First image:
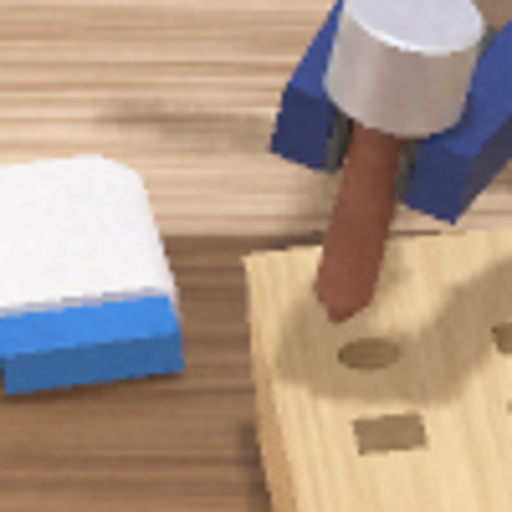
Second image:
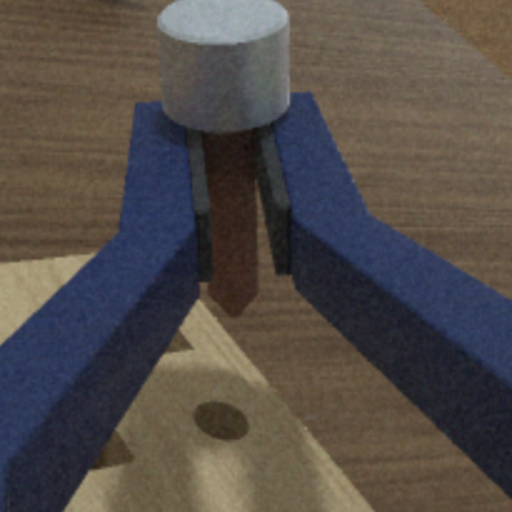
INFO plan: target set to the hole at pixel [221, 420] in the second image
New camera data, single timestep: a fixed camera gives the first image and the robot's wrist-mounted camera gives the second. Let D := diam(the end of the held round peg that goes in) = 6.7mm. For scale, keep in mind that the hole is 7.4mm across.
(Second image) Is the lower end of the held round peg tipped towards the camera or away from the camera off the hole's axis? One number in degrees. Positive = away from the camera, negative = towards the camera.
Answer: 4

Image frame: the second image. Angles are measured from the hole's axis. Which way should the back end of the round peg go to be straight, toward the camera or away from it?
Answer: Away from the camera, by 4°.

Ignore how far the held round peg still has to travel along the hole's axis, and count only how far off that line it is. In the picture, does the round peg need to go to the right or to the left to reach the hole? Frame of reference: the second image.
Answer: It needs to go to the right.

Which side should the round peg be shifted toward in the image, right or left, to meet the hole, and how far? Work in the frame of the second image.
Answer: Right, 2.5 mm

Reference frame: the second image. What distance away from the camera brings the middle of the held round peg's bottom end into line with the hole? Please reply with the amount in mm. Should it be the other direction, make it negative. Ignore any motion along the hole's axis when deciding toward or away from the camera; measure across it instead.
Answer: -9.2

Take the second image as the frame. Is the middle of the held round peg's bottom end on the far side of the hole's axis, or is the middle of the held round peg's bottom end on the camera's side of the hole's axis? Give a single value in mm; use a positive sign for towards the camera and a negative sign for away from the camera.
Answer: -9.2

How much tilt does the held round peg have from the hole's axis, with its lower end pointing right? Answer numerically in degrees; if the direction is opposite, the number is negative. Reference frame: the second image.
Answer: 16

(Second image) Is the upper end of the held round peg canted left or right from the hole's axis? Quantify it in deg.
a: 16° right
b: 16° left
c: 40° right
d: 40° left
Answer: b

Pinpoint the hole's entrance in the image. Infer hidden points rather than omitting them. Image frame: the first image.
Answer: (370, 353)

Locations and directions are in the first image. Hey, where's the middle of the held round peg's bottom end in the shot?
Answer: (335, 321)

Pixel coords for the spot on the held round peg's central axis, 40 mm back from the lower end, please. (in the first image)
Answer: (411, 28)

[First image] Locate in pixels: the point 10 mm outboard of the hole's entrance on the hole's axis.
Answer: (364, 278)

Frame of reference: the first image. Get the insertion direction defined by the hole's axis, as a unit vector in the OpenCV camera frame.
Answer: [-0.03, 0.83, 0.56]

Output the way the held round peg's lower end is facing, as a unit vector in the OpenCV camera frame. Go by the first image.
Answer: [-0.30, 0.76, 0.58]

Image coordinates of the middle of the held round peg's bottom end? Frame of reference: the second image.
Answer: (234, 315)

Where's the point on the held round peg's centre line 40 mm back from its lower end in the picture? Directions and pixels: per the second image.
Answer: (223, 34)

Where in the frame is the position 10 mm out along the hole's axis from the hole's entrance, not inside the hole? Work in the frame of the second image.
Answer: (241, 359)

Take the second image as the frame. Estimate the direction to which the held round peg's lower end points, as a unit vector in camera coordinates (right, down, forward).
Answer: [0.04, 0.88, 0.47]

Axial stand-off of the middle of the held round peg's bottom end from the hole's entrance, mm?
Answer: 9.8 mm

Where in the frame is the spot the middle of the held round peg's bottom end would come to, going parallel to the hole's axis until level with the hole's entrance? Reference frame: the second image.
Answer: (216, 373)

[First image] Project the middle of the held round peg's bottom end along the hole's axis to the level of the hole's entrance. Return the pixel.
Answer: (341, 395)

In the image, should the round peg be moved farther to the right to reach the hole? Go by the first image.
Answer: Yes

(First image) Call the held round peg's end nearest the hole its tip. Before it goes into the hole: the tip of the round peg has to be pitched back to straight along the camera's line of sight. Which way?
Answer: Toward the lens

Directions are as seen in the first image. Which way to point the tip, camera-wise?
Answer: Toward the camera.

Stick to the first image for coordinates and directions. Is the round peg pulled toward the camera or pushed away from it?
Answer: pulled

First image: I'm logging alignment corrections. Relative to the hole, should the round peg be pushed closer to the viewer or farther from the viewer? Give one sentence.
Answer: It should be pushed farther from the viewer.
